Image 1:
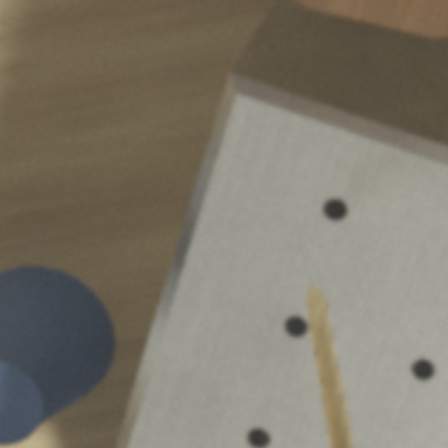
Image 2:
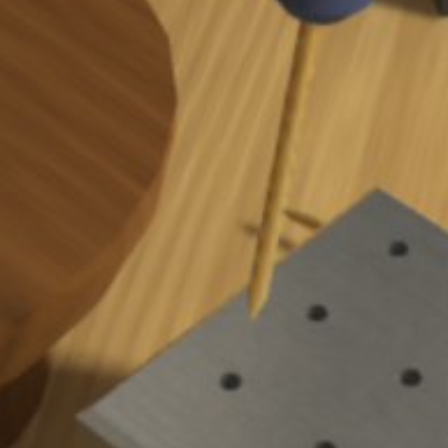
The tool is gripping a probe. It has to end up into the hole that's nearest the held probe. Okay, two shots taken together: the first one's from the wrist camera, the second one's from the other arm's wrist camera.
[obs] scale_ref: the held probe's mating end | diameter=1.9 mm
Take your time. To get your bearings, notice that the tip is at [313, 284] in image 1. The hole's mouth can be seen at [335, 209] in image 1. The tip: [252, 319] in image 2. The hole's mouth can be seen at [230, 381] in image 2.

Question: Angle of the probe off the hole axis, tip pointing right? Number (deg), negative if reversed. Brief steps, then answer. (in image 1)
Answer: Tip at [313, 284]
20 mm back along its center line: [333, 398]
If it were straight, that would be at [276, 383]
The difference has a component of 58.8 px right
At about 12.21 px/mm, that's 58.8 / 12.21 = 4.8 mm
Its rear end leans asin(4.8 / 20) = 14° that way, so its tip points left
Final answer: -14
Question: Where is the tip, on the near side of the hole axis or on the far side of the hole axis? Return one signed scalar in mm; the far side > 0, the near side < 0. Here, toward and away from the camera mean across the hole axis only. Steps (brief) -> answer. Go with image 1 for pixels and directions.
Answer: Image 1: tip at [313, 284], hole at [335, 209]
Image 2: tip at [252, 319], hole at [230, 381]
Let g be the gap along the axis, d the offset away from image 1's camera, and s the offset to the right in image 1
s ≈ 0.5 mm
In image 1 it looks 7.1 mm out along the axis: 0.4 g + 0.92 d = 7.1
In image 2 it looks 6.0 mm out along the axis: 0.65 g - 0.56 d + 0.52 s = 6.0
Solving: g = 11.3 mm, d = 2.8 mm
Final answer: +2.8
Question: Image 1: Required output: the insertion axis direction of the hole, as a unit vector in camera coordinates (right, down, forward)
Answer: [0.09, -0.33, 0.94]
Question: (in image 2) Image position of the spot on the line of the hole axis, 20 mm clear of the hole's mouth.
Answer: [226, 244]
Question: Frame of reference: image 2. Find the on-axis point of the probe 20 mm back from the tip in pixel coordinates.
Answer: [287, 143]
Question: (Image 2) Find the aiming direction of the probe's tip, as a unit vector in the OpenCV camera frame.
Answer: [-0.15, 0.70, 0.70]
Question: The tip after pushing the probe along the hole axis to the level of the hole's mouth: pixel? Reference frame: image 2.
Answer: [253, 393]
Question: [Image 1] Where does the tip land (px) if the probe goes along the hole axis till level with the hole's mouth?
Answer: [330, 236]
